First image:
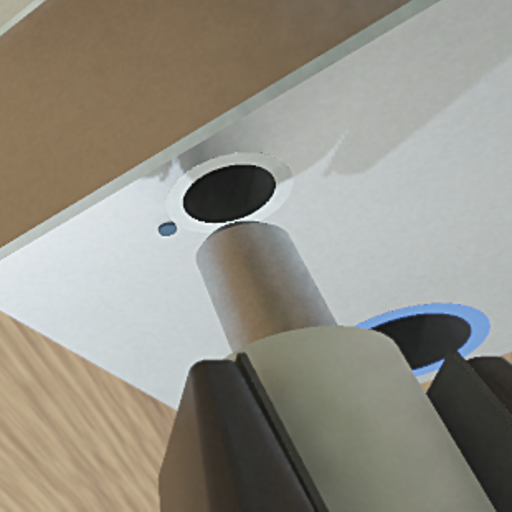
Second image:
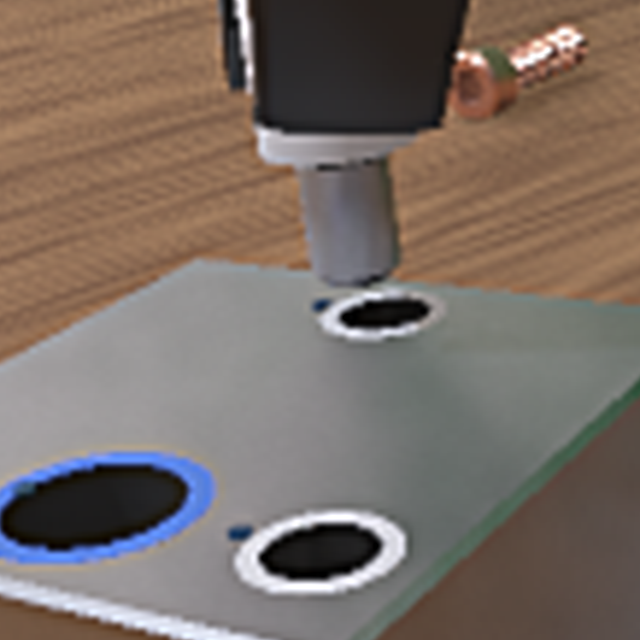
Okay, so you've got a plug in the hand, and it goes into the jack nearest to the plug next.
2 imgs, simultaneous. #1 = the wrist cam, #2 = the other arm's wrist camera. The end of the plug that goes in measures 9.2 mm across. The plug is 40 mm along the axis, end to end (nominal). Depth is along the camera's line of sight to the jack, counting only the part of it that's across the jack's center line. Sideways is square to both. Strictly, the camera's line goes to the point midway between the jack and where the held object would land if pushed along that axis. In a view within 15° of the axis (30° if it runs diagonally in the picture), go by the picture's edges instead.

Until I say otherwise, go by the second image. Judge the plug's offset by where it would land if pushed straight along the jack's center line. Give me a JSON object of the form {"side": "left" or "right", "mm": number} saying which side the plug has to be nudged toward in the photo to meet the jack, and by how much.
{"side": "right", "mm": 2}
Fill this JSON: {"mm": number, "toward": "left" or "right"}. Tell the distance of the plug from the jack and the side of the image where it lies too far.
{"mm": 2, "toward": "left"}
